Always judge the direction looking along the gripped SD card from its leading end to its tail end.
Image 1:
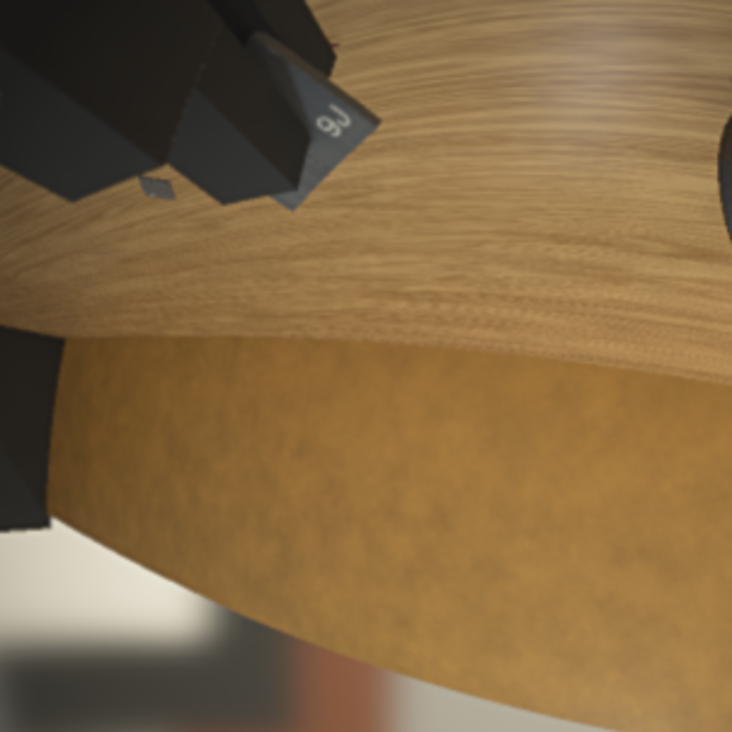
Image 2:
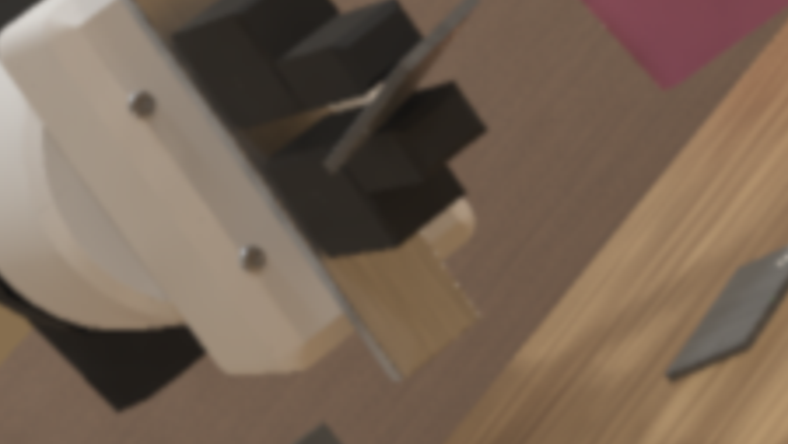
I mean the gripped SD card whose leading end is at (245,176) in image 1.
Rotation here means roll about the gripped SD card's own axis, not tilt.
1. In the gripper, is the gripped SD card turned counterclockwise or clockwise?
counterclockwise
